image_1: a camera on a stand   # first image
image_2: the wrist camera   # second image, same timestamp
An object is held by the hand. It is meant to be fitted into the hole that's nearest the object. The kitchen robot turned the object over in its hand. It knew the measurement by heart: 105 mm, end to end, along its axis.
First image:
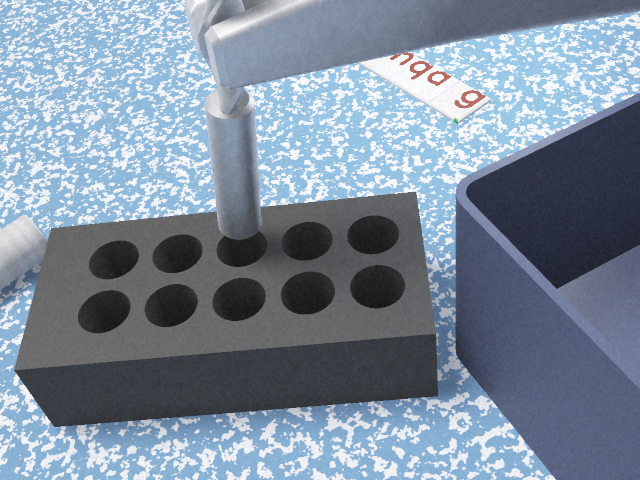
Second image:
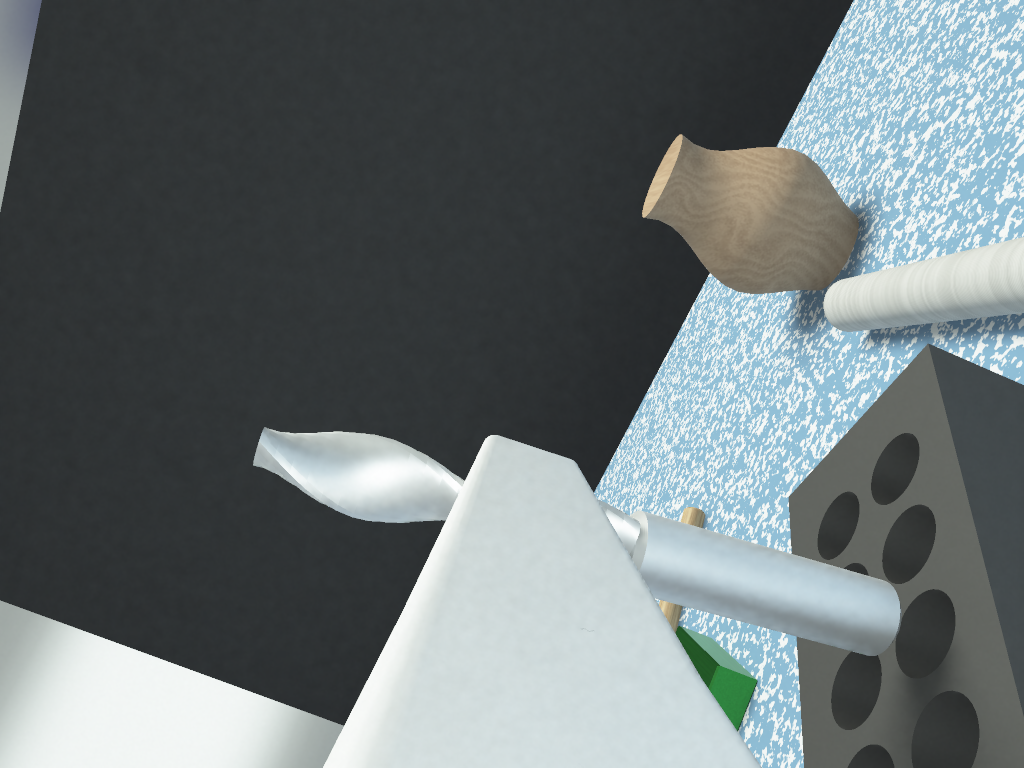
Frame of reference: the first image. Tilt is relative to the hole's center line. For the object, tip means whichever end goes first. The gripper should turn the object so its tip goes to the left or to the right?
So the tip goes to the right.

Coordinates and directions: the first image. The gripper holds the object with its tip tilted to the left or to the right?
The tip is tilted to the left.

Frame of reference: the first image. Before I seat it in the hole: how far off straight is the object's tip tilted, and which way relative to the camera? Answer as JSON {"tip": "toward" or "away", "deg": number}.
{"tip": "away", "deg": 2}

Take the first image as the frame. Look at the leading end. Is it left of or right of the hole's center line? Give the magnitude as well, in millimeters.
1.2 mm right

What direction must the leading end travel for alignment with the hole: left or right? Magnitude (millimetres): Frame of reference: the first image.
1.2 mm left

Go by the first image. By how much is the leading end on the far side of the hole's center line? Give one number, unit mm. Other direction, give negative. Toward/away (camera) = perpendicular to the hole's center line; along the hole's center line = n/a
+0.1

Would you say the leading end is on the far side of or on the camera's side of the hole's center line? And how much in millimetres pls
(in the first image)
0.1 mm to the far side
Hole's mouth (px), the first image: (241, 247)
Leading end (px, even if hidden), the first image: (240, 226)
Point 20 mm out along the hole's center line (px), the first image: (228, 200)
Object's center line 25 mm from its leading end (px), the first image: (234, 163)
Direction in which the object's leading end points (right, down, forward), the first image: [-0.01, 0.67, 0.75]
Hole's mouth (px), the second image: (924, 633)
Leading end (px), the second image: (881, 619)
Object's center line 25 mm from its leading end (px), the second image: (748, 582)
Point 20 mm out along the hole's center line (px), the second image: (819, 591)
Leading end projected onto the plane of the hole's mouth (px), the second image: (926, 637)
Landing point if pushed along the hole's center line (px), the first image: (245, 245)

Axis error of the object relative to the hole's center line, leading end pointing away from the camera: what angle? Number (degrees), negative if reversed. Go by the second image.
+5

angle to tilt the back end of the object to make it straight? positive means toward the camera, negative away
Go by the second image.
-5°
